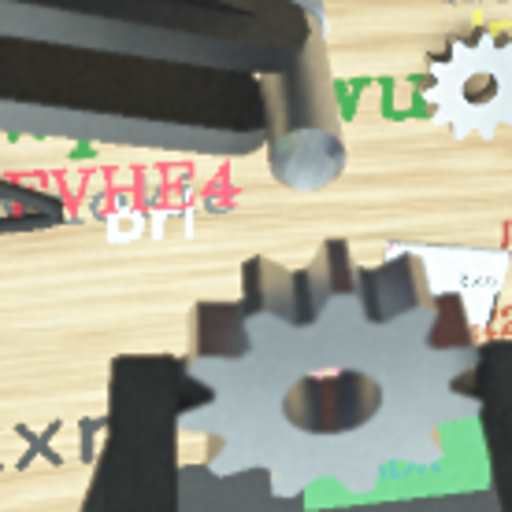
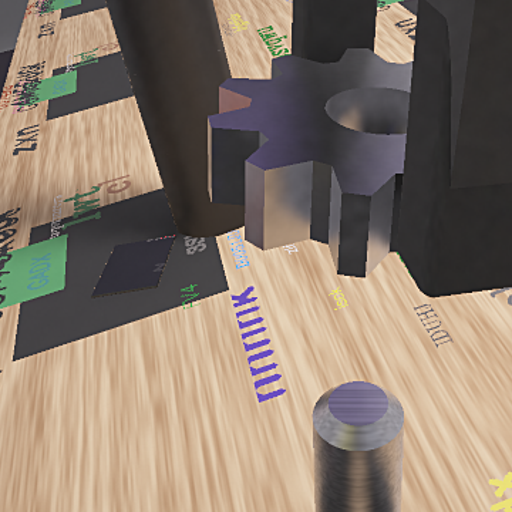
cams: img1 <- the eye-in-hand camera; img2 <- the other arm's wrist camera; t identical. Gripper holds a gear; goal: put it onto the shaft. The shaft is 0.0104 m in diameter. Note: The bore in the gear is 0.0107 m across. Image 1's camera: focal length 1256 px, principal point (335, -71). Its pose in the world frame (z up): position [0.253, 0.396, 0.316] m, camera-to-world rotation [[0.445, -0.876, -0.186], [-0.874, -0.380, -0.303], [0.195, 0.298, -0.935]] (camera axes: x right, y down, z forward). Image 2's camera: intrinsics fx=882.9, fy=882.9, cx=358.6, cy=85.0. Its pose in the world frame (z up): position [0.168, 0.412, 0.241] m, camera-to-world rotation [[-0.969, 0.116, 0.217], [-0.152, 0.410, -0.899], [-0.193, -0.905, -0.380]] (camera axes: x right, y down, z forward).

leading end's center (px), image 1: (325, 344)
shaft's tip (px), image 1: (308, 169)
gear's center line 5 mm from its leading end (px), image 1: (330, 381)
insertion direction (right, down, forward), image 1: [-0.10, -0.47, 0.88]
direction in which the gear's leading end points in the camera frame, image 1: [-0.11, -0.52, 0.85]
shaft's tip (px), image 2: (358, 402)
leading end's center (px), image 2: (376, 180)
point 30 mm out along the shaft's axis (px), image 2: (359, 169)
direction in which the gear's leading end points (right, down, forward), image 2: [-0.06, 0.92, 0.39]
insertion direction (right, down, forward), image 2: [0.00, 0.91, 0.41]
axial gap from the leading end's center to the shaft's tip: 28.8 mm
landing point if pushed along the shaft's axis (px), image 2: (373, 402)
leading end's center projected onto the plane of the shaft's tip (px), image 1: (304, 179)
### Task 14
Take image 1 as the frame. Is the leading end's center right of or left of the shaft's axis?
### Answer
left
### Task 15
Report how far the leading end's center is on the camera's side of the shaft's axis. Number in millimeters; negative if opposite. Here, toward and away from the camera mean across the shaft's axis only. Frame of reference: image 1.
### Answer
-1.5
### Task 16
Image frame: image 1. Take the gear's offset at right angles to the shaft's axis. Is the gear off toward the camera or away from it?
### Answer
away
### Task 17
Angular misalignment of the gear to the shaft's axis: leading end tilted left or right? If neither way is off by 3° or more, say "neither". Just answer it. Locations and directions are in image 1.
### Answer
neither
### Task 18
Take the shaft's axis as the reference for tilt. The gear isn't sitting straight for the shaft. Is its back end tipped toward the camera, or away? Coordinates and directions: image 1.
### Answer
Away
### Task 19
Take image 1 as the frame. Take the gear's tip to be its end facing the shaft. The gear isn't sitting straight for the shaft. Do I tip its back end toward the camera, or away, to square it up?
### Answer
Toward
